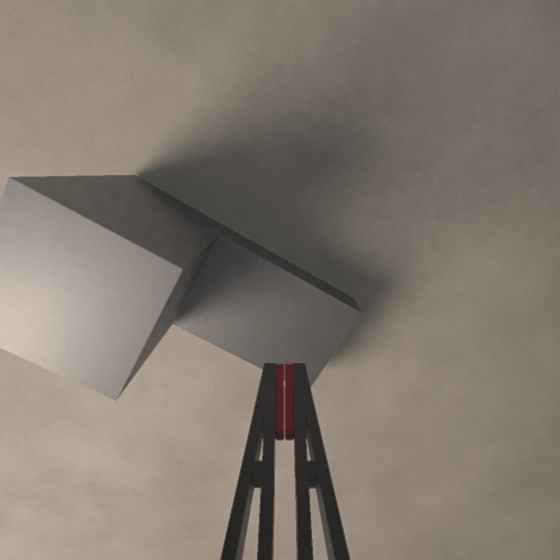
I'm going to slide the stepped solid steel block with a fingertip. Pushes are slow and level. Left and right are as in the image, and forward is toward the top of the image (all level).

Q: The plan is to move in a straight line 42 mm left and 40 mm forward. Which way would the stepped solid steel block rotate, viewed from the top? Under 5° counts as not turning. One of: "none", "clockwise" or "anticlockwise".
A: anticlockwise
